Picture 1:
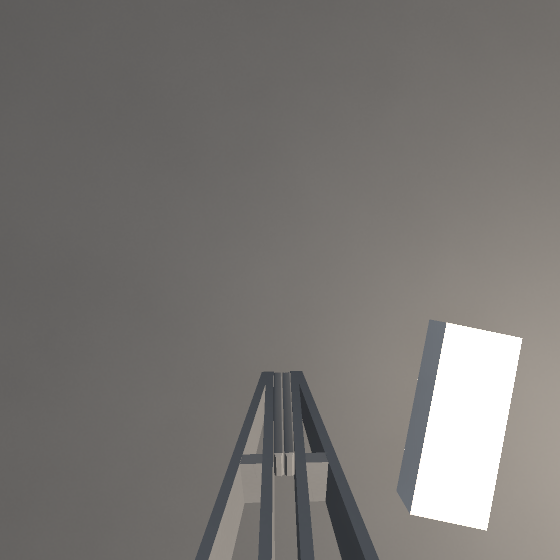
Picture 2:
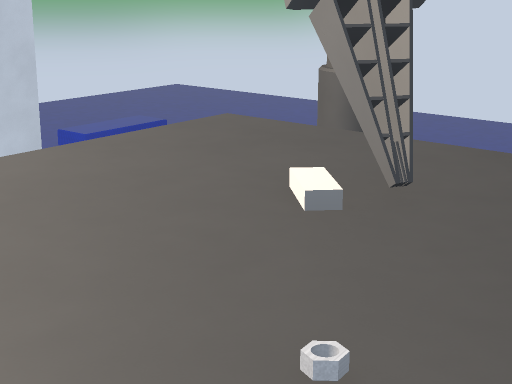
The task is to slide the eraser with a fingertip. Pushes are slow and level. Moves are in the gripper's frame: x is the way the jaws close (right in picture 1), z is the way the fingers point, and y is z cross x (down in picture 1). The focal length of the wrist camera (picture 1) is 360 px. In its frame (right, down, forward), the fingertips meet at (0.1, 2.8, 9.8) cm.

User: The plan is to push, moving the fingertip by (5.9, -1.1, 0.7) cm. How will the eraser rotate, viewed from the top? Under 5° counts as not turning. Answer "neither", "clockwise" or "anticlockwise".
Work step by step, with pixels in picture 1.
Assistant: The push goes from (282, 381) to (496, 327).
In picture 1, it goes mostly right.
The center of mass is at (456, 418).
The push's line passes above the center of mass.
Pushing right, above the center of mass, turns it clockwise.
Answer: clockwise
